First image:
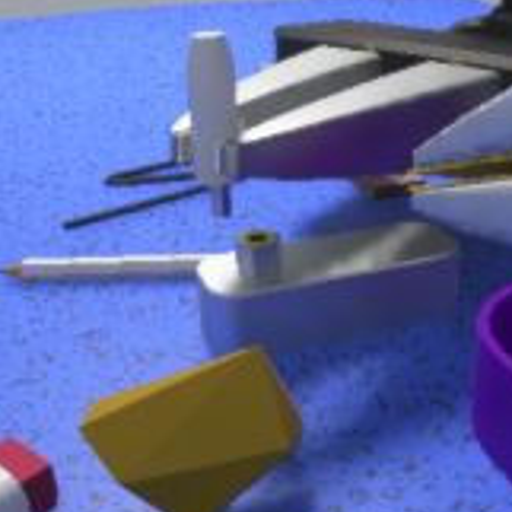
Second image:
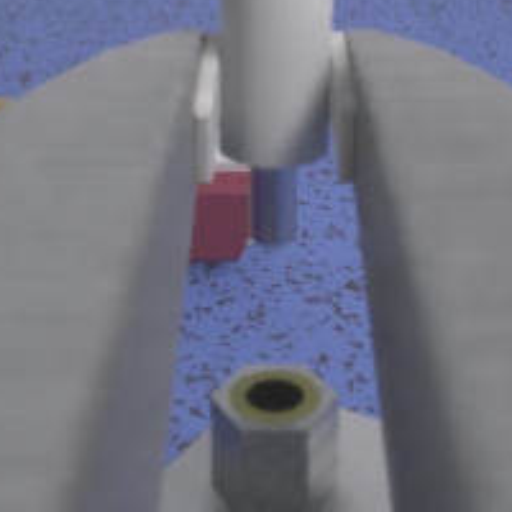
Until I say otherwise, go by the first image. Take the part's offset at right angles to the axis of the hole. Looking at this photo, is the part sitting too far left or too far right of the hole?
It's sitting too far left.
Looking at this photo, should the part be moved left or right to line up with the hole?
It should be moved right.
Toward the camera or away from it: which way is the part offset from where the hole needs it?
Toward
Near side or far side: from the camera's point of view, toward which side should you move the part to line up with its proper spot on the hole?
Far side
